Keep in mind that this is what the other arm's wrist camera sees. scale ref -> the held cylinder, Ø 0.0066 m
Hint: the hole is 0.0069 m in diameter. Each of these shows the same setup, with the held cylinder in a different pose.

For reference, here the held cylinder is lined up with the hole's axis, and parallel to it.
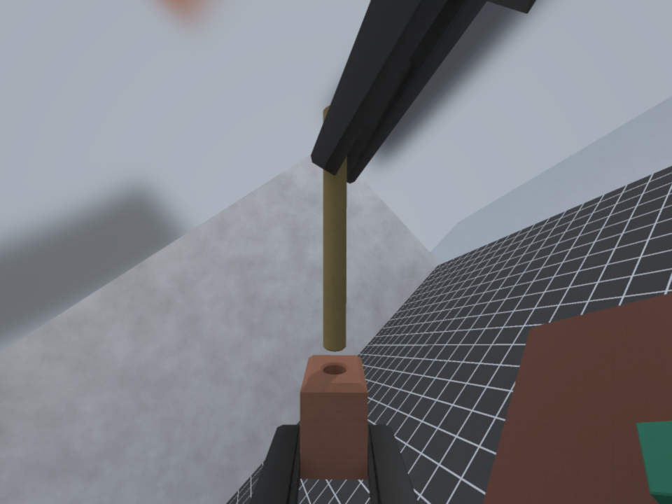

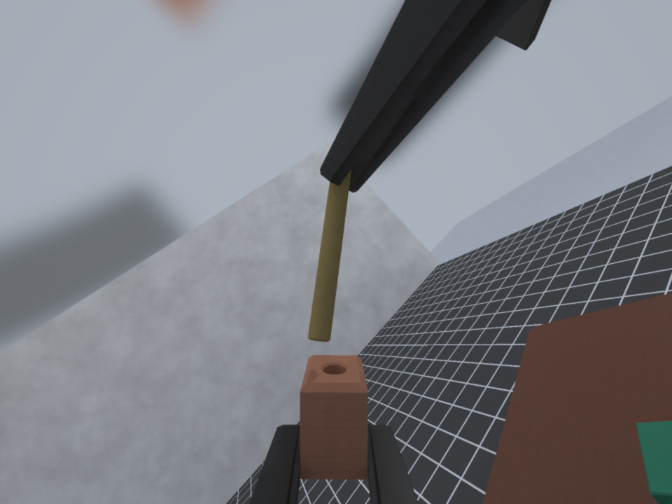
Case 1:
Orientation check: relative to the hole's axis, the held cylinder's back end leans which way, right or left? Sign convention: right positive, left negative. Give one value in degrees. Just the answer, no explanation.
7
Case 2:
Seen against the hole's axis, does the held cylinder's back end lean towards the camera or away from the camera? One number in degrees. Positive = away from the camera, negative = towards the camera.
15
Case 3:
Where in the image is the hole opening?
(334, 368)

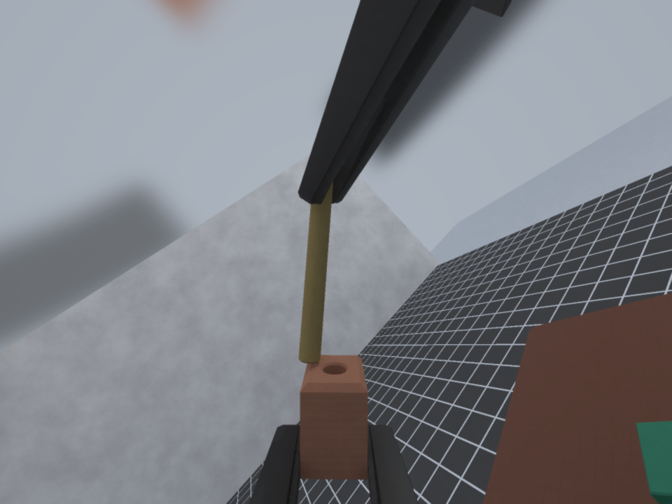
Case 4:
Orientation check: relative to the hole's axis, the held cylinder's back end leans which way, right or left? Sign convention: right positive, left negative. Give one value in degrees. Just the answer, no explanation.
4
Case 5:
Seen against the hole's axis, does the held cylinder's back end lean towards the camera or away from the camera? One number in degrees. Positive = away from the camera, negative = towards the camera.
8
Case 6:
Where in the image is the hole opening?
(334, 368)

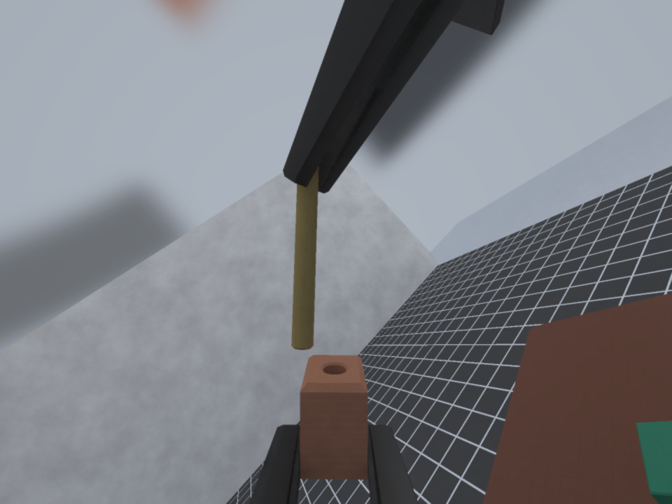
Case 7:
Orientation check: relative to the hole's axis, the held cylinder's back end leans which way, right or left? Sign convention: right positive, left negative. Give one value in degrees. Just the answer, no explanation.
2
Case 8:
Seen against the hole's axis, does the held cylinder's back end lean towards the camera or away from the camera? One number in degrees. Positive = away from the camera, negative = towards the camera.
6
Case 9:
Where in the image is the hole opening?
(334, 368)

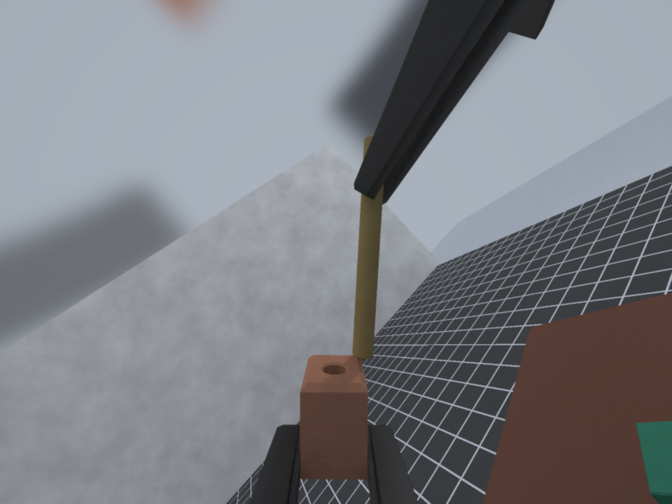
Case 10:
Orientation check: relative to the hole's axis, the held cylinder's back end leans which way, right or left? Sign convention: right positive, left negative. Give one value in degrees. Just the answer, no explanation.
3
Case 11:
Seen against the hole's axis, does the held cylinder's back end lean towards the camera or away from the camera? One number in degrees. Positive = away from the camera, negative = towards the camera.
-2
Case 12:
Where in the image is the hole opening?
(334, 368)
